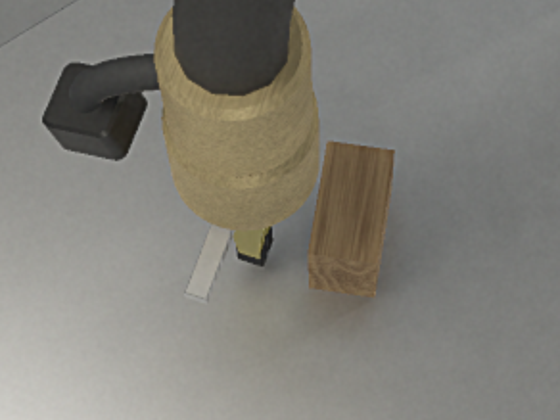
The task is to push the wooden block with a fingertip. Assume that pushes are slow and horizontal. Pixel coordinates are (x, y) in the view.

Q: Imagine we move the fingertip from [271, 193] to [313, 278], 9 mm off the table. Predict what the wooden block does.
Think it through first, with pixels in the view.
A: In the view, it goes mostly down.
The center of mass is at [351, 220]. Projected to the push's height, it's at [351, 230].
The push's line passes left of the center of mass.
Pushing down, left of the center of mass, turns it counterclockwise.
Answer: It slides, and turns counterclockwise by about 15° (seen from above).
